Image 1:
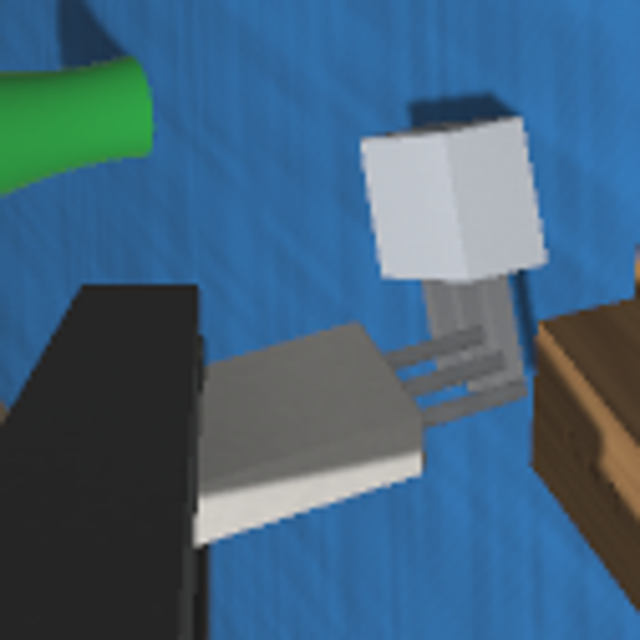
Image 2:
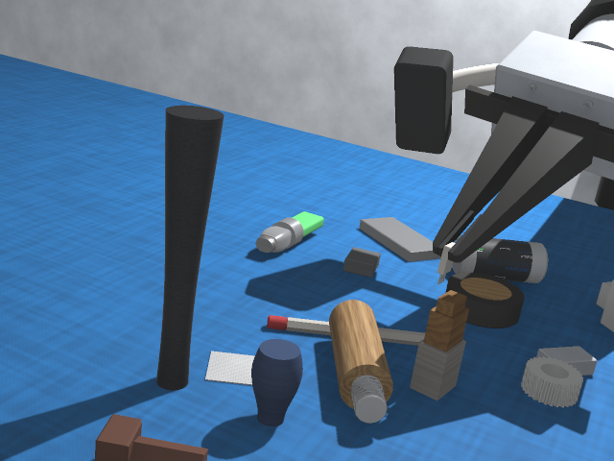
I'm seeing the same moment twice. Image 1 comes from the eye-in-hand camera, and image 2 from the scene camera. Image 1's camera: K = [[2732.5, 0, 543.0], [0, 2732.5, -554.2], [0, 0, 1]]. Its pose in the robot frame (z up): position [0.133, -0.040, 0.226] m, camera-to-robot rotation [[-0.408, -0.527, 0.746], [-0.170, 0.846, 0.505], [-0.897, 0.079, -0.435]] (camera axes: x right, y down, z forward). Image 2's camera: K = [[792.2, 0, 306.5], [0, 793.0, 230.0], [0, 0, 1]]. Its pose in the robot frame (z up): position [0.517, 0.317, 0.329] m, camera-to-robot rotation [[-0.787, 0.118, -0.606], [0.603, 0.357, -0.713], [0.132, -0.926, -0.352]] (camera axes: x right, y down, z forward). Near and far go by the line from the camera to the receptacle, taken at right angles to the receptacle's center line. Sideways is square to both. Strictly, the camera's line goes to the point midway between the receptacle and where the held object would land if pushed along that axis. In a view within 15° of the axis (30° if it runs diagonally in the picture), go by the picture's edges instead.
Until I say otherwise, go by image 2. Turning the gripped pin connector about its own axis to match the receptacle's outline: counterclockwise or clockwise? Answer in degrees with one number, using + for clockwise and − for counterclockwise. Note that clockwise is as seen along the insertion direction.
0

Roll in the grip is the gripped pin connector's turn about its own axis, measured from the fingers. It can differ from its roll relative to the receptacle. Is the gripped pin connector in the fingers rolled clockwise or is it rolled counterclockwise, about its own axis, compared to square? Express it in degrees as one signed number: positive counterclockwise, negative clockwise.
0

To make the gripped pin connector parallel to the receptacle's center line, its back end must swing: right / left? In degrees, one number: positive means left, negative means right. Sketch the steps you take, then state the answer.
Leading end at (440, 282)
20 mm back along its center line: (450, 248)
If it were straight, that would be at (448, 247)
The difference has a component of 2.2 px right
At about 1.99 px/mm, that's 2.2 / 1.99 = 1.1 mm
Its back end leans asin(1.1 / 20) = 3° that way, so its leading end points left
Answer: +3

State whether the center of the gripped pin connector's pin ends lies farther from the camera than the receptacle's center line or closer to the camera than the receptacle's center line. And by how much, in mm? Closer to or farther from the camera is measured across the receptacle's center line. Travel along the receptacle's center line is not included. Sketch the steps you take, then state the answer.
Image 2: leading end at (440, 282), receptacle at (452, 296)
Image 1: leading end at (502, 360), receptacle at (591, 469)
Let g be the gap along the axis, d the offset away from image 2's camera, and s the offset to the right in image 2
s ≈ -7.5 mm
In image 2 it looks 5.8 mm out along the axis: 0.92 g + 0.4 d = 5.8
In image 1 it looks 3.2 mm out along the axis: 0.92 g - 0.37 d + 0.12 s = 3.2
Solving: g = 5.3 mm, d = 2.2 mm
Answer: farther, 2.2 mm
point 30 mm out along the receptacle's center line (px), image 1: (55, 615)
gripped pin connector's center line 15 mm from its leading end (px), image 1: (236, 442)
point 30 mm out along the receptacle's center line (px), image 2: (464, 243)
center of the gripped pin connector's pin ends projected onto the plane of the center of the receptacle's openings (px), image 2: (438, 292)
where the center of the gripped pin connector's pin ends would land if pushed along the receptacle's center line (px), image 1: (592, 338)
